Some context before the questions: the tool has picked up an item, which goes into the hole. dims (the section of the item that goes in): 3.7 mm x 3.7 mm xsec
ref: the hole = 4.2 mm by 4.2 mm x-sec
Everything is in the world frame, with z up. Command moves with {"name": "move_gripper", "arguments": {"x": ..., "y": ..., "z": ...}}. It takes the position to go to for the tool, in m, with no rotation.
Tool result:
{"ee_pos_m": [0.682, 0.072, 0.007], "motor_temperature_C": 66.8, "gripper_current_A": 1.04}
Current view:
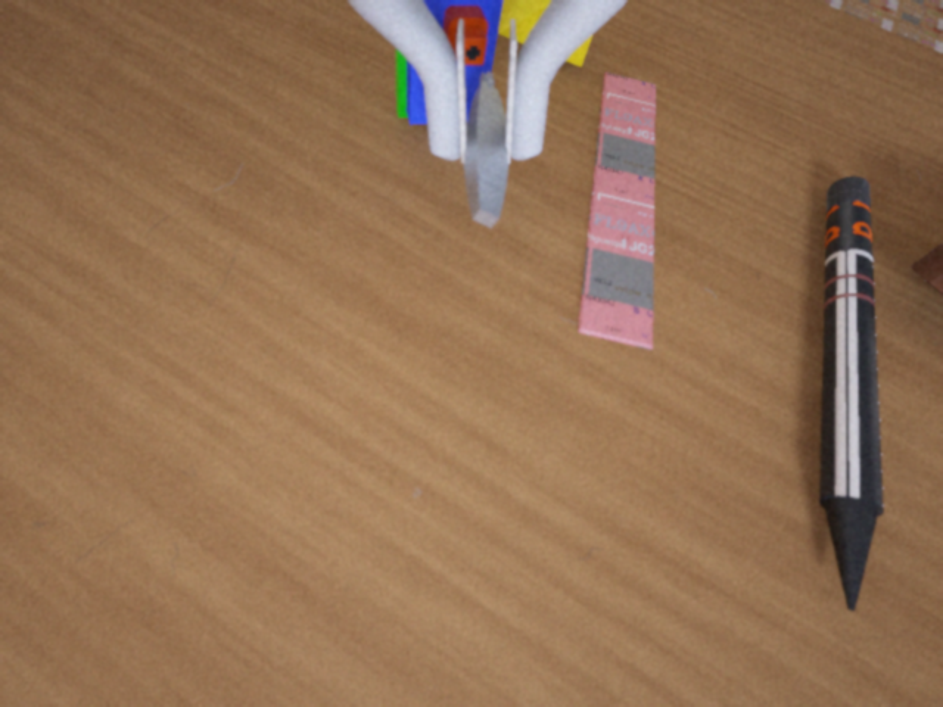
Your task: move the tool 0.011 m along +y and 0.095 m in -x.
{"name": "move_gripper", "arguments": {"x": 0.587, "y": 0.083, "z": 0.007}}

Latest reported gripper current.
1.04 A
